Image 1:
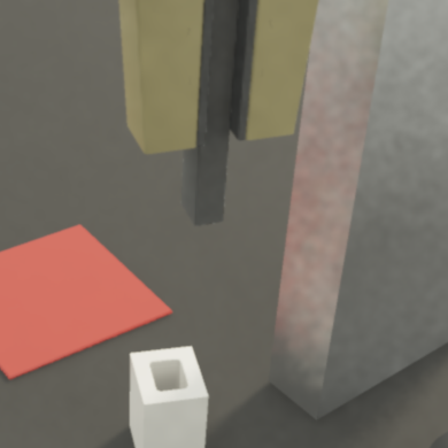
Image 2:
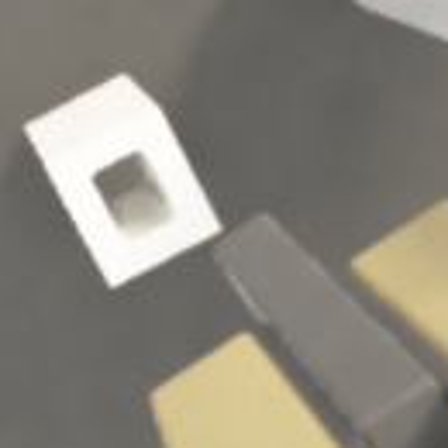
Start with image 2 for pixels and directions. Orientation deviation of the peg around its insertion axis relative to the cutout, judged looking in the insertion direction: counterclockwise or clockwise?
counterclockwise
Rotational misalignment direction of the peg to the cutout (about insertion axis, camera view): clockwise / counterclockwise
counterclockwise
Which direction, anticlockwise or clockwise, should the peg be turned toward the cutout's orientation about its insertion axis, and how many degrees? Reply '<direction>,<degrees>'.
clockwise,7
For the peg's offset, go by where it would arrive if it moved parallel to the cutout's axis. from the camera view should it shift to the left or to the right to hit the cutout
to the left
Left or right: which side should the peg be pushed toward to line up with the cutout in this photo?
left
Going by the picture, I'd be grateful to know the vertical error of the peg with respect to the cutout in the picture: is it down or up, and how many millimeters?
Up, 2.7 mm
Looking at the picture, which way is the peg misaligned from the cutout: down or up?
Up
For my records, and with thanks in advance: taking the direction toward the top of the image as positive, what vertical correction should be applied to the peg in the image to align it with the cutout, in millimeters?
-2.7 mm
